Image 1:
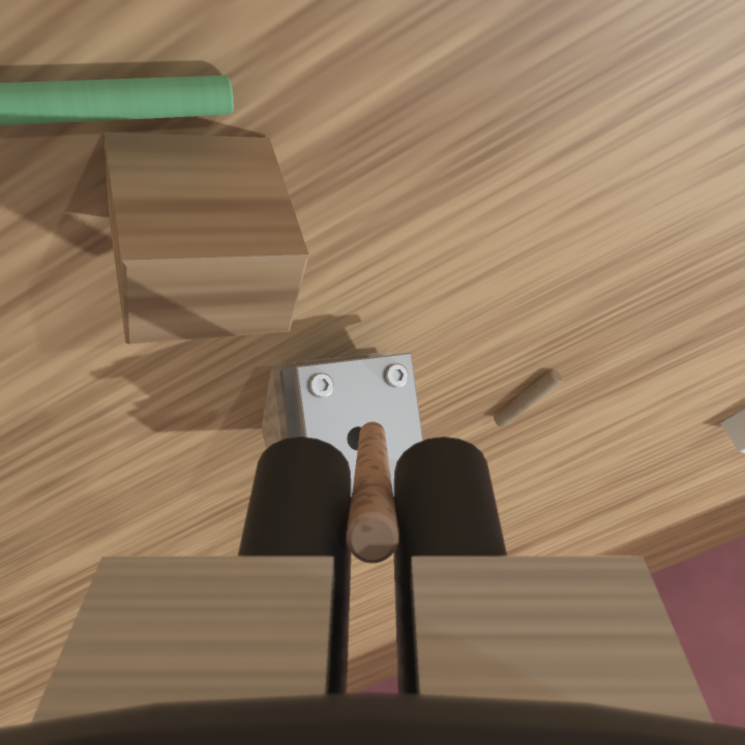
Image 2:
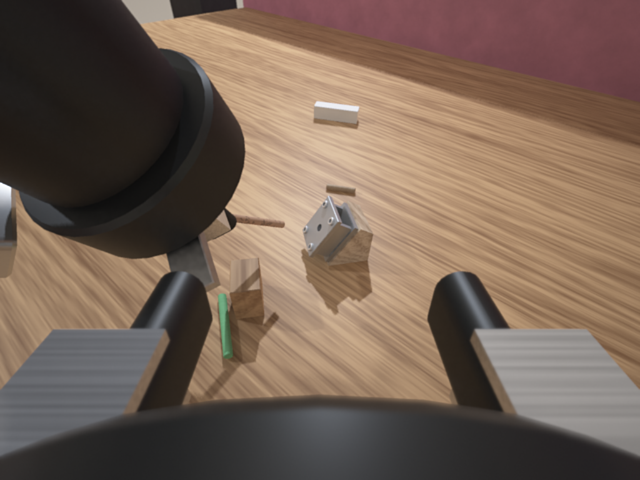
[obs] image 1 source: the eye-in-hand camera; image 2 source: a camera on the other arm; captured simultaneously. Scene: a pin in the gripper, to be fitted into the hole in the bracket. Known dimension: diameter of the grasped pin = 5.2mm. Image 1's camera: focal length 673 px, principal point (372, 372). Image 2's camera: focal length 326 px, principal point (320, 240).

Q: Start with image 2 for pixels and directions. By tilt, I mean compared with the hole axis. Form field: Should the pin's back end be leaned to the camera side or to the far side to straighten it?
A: The back end should be leaned 19° to the far side.
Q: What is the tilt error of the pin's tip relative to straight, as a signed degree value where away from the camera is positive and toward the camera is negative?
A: +19°
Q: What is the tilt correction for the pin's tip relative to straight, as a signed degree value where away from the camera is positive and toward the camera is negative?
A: -19°
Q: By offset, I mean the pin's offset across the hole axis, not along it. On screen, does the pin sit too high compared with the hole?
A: No
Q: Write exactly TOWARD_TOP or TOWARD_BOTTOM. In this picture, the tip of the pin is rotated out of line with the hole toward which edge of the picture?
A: TOWARD_TOP
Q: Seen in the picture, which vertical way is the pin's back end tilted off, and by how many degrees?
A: Down, 8°
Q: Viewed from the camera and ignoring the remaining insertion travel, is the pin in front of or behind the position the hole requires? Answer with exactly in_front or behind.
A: in_front
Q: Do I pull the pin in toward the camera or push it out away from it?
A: Push it out away from the camera, 4.3 mm.
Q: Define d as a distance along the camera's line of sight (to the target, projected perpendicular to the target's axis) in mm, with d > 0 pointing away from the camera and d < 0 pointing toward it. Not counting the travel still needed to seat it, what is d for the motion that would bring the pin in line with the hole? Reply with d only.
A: 4.3
